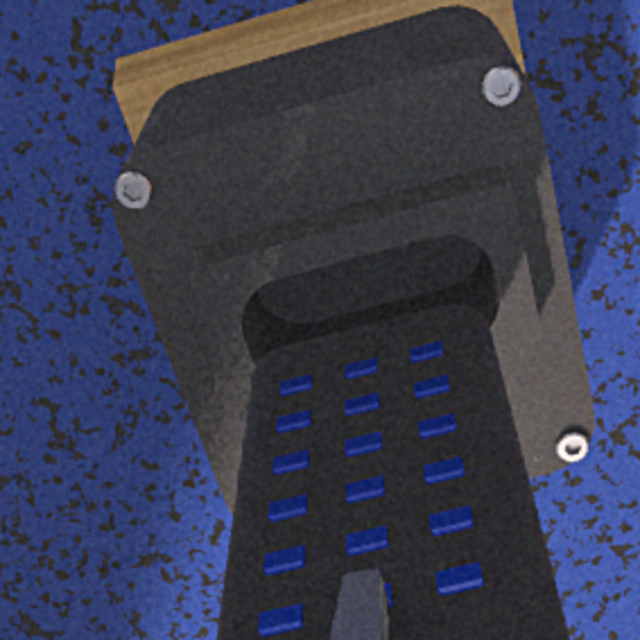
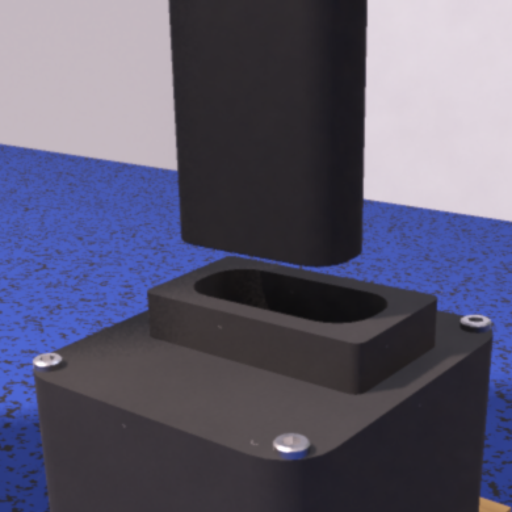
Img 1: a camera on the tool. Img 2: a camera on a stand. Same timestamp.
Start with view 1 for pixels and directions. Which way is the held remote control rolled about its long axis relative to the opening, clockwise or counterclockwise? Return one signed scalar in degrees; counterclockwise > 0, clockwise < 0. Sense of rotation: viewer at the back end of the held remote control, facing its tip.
0.0
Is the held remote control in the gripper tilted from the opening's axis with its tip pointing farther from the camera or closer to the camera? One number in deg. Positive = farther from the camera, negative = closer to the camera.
0.0
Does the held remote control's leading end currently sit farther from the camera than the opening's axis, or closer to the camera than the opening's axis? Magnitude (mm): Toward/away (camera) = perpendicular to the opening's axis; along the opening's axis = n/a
Farther, 5.1 mm
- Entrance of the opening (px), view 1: (370, 314)
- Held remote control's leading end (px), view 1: (373, 371)
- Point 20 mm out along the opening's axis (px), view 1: (373, 362)
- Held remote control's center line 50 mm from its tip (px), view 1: (382, 531)
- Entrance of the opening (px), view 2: (286, 293)
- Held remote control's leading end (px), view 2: (267, 245)
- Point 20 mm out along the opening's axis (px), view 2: (285, 204)
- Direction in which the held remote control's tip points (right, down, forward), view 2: [0.08, 0.92, 0.39]
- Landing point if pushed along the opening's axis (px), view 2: (268, 299)
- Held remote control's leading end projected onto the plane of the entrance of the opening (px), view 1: (371, 341)
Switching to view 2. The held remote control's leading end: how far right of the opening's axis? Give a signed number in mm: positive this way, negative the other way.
-3.8
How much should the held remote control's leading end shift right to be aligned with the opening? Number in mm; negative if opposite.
+3.8
